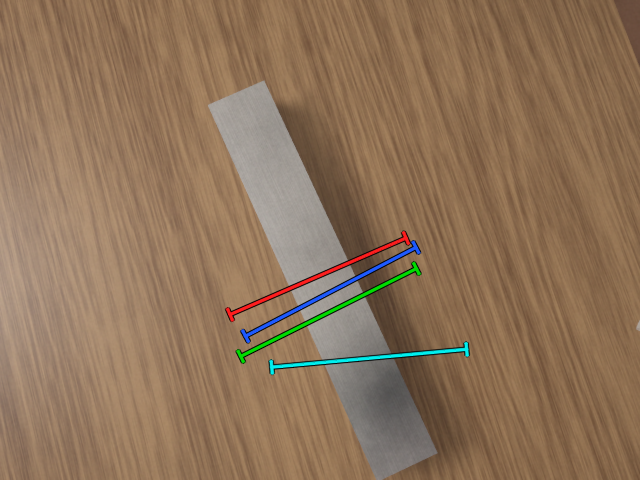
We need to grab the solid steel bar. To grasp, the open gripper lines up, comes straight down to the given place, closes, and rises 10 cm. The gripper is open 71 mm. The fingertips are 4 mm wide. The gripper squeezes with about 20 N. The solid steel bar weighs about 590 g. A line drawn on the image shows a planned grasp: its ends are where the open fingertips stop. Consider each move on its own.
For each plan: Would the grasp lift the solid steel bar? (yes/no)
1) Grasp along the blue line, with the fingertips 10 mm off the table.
yes
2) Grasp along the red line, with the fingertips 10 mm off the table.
yes
